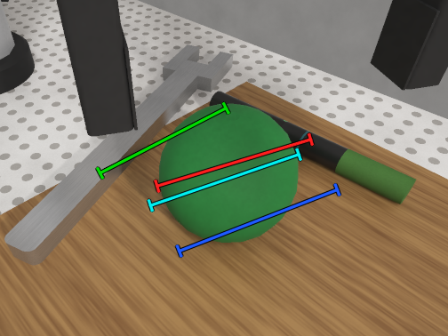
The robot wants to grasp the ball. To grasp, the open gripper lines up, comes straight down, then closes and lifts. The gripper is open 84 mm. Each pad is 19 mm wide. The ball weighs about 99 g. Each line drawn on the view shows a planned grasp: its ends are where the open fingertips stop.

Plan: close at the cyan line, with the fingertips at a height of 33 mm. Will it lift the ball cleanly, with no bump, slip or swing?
Yes.
